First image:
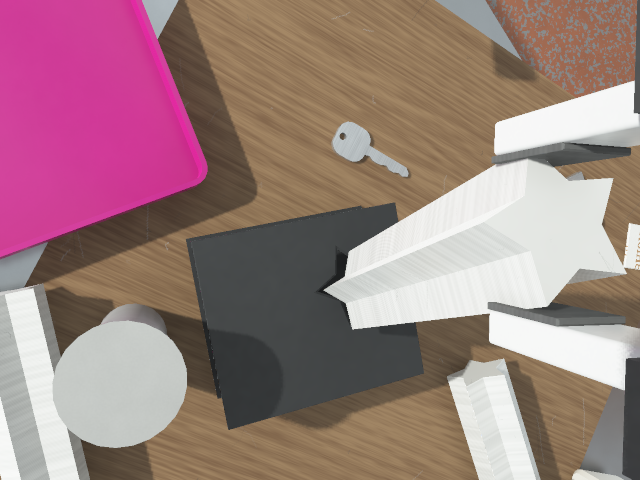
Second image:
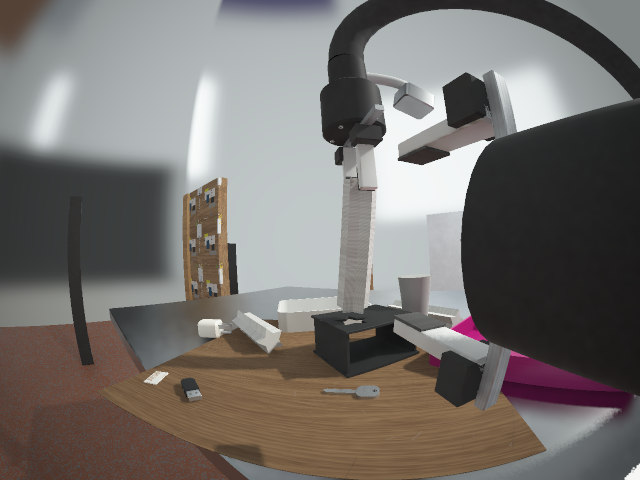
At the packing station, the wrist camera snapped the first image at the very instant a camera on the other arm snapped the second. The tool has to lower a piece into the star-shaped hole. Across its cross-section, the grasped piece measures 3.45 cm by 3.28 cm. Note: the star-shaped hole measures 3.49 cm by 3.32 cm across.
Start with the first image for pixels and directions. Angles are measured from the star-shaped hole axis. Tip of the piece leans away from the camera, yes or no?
Yes

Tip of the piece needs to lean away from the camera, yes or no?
No

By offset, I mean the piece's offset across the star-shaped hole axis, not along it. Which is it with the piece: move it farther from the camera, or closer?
Move it farther from the camera, 0.9 mm.

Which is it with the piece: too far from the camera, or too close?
Too close to the camera, 0.9 mm.

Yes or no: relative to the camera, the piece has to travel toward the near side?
No

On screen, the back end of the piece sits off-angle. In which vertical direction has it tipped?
Up

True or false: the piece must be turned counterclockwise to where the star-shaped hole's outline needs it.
True

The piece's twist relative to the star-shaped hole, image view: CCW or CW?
CW

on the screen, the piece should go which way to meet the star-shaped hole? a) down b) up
b

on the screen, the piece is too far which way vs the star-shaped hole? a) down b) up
a
